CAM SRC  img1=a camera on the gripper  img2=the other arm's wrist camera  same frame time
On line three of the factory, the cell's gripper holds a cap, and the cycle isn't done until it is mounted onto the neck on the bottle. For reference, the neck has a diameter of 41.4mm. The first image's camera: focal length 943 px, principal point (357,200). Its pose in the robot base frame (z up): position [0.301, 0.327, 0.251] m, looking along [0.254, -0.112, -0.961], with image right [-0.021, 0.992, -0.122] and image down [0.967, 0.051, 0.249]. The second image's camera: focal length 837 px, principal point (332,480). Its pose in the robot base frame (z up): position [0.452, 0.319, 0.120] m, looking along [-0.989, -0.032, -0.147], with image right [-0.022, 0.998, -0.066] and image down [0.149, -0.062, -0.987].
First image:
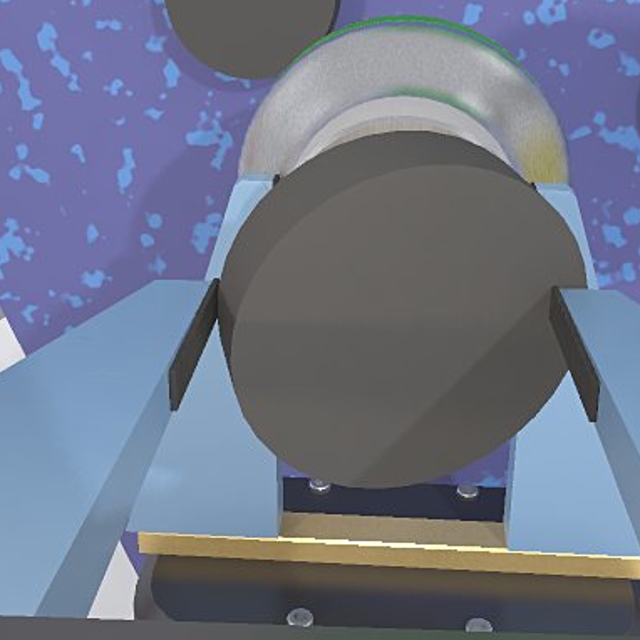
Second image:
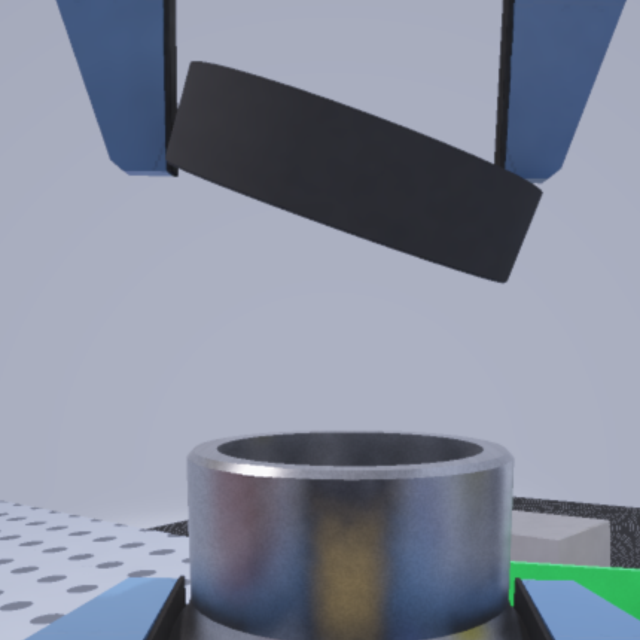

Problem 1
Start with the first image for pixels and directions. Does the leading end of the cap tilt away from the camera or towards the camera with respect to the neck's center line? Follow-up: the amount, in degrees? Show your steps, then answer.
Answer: Leading end at (389,292)
10 mm back along its center line: (414,333)
If it were straight, that would be at (387,322)
The difference has a component of 11.3 px away from the camera
At about 7.74 px/mm, that's 11.3 / 7.74 = 1.5 mm
Its tail end leans asin(1.5 / 10) = 9° that way, so its leading end points towards the camera
Final answer: Towards, 9°

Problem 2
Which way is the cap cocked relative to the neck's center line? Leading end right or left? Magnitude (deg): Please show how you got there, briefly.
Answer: Leading end at (389,292)
10 mm back along its center line: (414,333)
If it were straight, that would be at (387,322)
The difference has a component of 27.5 px right
At about 8.36 px/mm, that's 27.5 / 8.36 = 3.3 mm
Its tail end leans asin(3.3 / 10) = 19° that way, so its leading end points left
Final answer: Left, 19°

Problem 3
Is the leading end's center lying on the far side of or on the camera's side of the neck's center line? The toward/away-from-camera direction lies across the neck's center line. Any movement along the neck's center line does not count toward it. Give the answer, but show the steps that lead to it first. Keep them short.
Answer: The first image: leading end at (389,292), neck at (401,244)
The second image: leading end at (338,222), neck at (349,446)
Let g be the gap along the axis, d the offset away from the first image's camera, and s the offset to the right in the first image
s ≈ -1.5 mm
In the first image it looks 6.2 mm out along the axis: 0.31 g + 0.95 d + 0.02 s = 6.2
In the second image it looks 28.2 mm out along the axis: 0.99 g - 0.13 d = 28.2
Solving: g = 28.1 mm, d = -2.6 mm
Final answer: Camera's side

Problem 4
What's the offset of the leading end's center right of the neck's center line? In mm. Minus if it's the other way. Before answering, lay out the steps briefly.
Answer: Leading end at (389,292), neck at (401,244)
Gap along the axis ≈ 28.1 mm
Pushed straight on, it lands at (393,227)
Its miss has a component of 9.4 px left
Scale that way ≈ 6.32 px/mm
Offset = 9.4 / 6.32 = 1.5 mm
Final answer: -1.5
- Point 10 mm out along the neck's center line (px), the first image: (401,266)
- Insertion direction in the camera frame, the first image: [0.06, -0.27, 0.96]
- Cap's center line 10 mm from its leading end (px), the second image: (365,141)
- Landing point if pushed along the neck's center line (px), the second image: (338,443)
